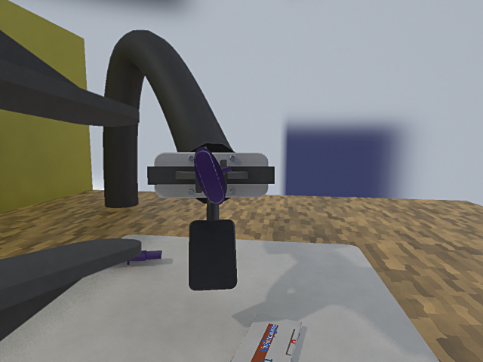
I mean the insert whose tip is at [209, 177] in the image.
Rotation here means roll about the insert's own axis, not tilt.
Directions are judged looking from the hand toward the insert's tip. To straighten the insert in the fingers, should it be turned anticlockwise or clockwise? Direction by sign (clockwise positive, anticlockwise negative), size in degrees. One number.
-19
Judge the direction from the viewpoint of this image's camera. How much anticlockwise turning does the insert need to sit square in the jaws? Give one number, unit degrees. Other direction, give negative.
-19
